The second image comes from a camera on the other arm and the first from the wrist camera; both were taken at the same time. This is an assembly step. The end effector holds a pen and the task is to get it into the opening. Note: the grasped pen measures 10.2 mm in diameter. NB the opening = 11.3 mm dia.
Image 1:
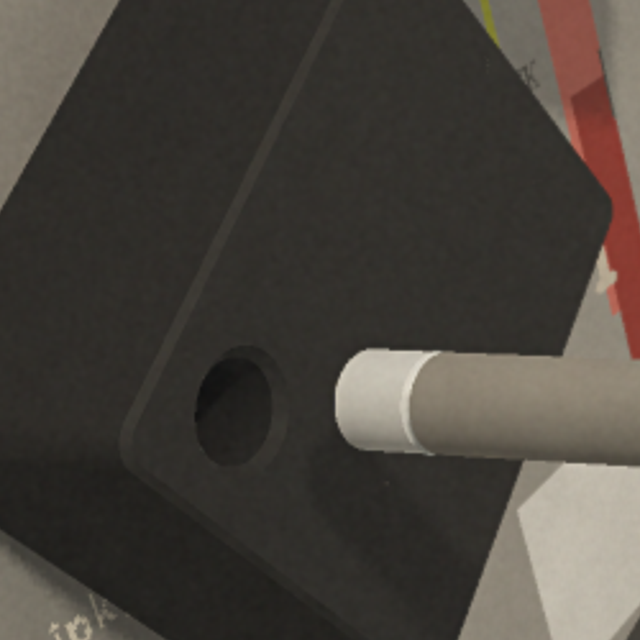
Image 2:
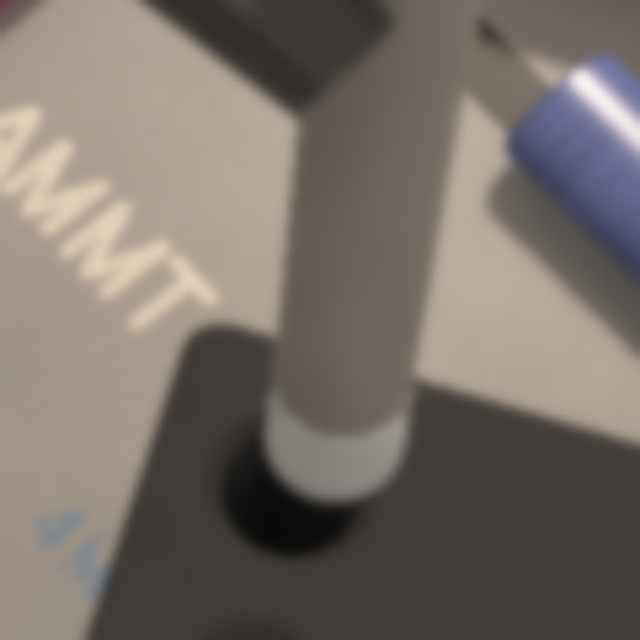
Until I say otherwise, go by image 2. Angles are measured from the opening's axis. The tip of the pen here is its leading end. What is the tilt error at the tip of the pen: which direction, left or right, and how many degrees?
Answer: Right, 2°
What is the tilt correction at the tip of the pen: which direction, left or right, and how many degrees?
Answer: Left, 2°
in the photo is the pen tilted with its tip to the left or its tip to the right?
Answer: right
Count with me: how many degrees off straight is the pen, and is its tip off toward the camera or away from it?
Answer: 2 degrees, toward the camera.
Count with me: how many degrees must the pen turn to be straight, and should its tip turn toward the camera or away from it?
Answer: 2 degrees, away from the camera.
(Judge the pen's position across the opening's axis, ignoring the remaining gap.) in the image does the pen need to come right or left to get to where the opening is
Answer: left
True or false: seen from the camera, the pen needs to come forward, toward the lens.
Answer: False
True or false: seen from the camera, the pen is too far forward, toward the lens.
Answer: True
